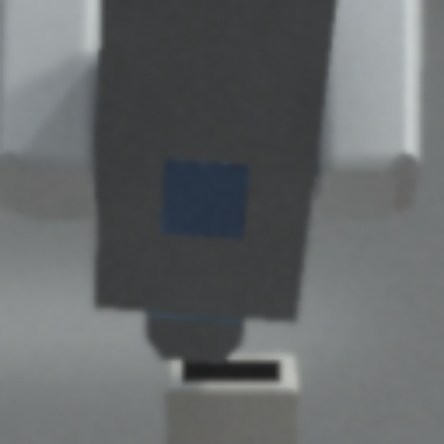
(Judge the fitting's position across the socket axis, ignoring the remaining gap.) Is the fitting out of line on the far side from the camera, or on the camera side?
On the camera side, 1.5 mm.

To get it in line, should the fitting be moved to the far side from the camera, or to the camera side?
To the far side from the camera, 1.5 mm.

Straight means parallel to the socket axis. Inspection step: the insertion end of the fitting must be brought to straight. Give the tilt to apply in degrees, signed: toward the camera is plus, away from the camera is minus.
14°

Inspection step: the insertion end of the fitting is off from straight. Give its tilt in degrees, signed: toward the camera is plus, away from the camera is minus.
-14°

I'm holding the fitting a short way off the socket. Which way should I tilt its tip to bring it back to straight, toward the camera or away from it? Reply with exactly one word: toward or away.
toward

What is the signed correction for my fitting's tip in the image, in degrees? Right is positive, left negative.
4°

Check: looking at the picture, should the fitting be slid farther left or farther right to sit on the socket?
Farther right
